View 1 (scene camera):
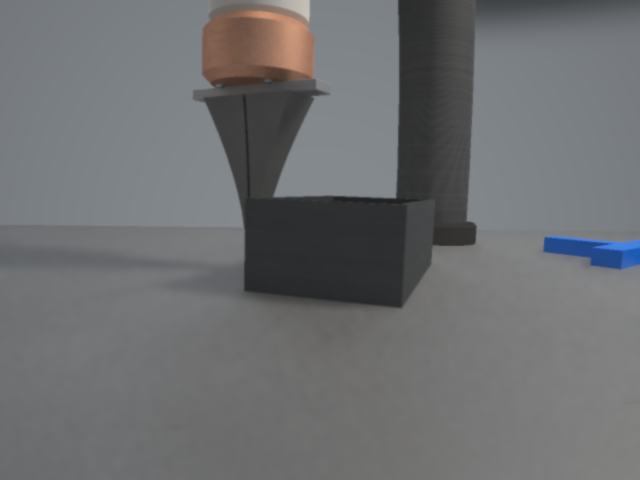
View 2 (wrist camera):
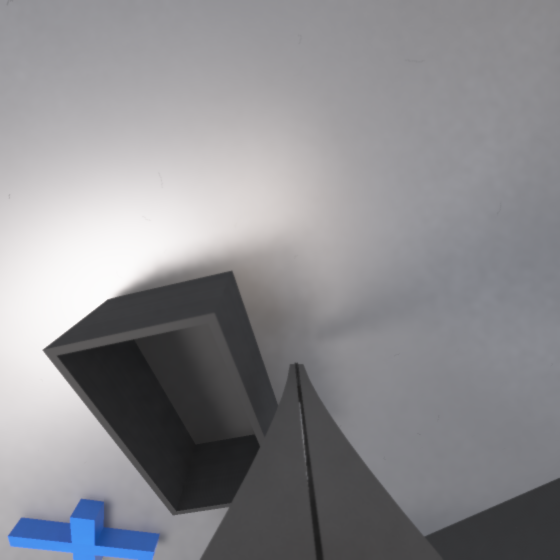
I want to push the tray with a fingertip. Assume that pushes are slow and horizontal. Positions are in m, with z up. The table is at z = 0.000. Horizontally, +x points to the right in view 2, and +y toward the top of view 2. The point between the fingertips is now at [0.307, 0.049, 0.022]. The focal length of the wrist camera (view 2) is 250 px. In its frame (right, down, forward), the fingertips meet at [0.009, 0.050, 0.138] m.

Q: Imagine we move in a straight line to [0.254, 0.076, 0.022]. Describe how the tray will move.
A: It slides, and turns counterclockwise by about 25° (seen from above).

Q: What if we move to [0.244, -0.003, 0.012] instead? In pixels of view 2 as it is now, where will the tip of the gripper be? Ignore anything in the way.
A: [199, 420]

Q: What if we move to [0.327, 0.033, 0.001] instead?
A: [323, 364]

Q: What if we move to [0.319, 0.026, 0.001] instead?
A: [310, 372]

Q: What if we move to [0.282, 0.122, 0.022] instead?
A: [241, 241]

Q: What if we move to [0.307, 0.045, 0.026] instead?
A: [296, 380]

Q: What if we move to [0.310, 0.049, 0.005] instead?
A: [297, 350]
